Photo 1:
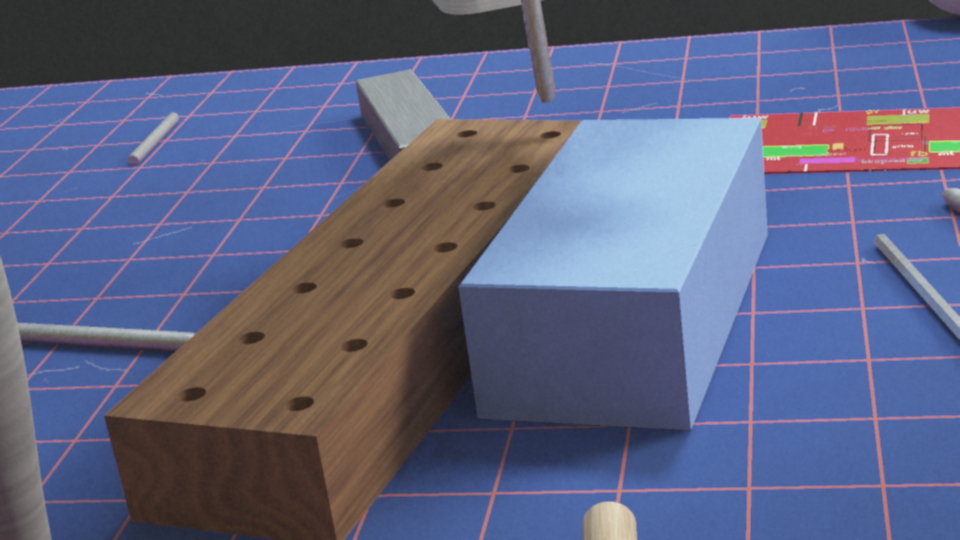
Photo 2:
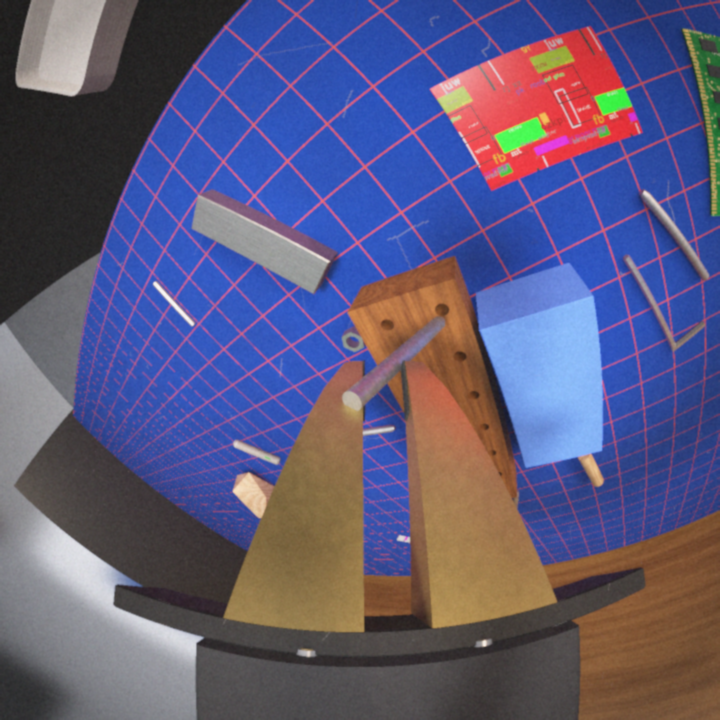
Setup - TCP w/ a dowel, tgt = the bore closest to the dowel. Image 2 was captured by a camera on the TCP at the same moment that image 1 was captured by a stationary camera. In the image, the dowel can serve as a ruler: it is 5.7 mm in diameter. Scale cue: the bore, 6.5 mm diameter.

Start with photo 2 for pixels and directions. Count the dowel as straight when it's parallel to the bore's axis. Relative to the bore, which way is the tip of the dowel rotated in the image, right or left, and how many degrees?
Right, 16.6 degrees
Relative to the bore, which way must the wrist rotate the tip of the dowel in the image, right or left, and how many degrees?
Left, 16.6 degrees
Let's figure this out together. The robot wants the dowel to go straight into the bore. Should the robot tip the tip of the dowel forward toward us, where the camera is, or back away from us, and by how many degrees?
Forward toward us, 12.6 degrees.
